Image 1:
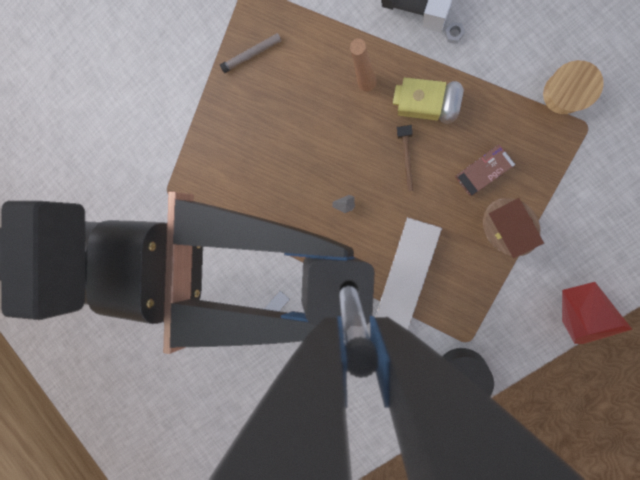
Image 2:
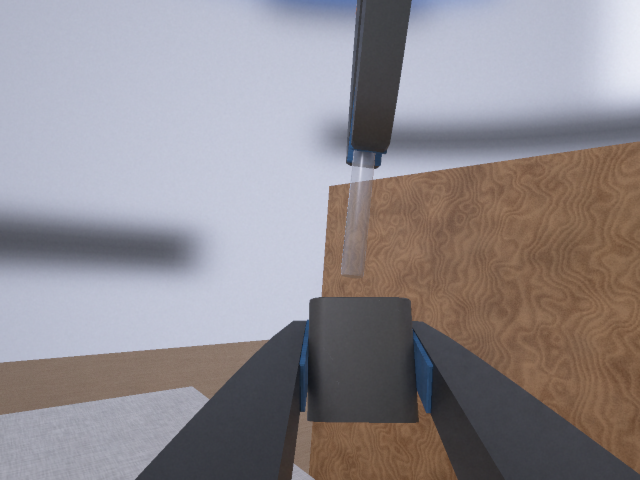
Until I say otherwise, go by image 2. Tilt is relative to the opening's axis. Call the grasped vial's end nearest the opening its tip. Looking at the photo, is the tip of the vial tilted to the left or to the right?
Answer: To the left.
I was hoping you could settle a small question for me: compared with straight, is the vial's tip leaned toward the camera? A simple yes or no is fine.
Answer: No
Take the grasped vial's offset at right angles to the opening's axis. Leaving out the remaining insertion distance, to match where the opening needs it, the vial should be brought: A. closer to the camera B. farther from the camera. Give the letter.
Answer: B
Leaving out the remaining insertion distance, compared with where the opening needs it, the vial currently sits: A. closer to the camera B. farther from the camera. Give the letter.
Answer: A
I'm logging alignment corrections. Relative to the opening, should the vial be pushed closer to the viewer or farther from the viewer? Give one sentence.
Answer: It should be pushed farther from the viewer.
